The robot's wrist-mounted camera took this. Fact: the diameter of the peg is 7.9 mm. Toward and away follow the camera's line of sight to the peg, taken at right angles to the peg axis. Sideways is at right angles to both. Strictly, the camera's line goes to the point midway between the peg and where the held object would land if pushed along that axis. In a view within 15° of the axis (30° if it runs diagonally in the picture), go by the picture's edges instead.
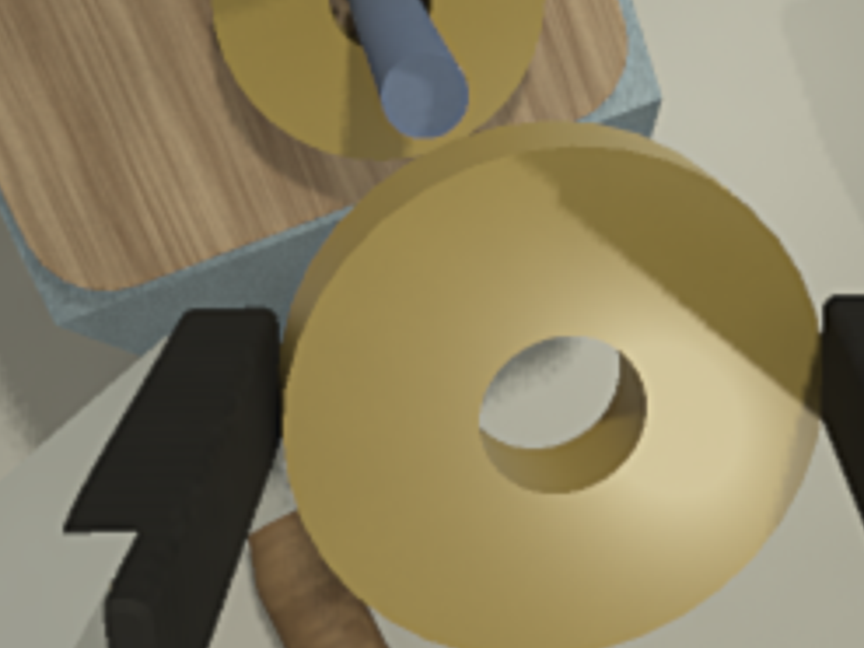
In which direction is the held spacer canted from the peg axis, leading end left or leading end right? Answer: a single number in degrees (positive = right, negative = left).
-2

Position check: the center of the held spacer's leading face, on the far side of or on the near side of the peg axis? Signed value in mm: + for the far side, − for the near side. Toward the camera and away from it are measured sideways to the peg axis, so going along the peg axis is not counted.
+17.3

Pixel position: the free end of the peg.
[425, 96]

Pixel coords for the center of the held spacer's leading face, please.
[541, 374]

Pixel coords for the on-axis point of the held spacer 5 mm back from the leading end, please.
[555, 399]

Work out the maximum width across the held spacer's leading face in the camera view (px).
520 px

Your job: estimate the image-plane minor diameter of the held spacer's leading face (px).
468 px

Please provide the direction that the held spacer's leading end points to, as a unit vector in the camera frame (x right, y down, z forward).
[-0.22, -0.30, 0.93]

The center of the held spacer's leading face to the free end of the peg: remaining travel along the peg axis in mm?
Hard to tell when looking along the axis: roughly 14 to 28 mm. A look from the side would settle it.

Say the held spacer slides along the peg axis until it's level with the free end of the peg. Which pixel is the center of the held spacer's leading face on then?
[493, 265]

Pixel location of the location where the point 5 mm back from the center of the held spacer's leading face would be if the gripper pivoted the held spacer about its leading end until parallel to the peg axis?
[552, 400]
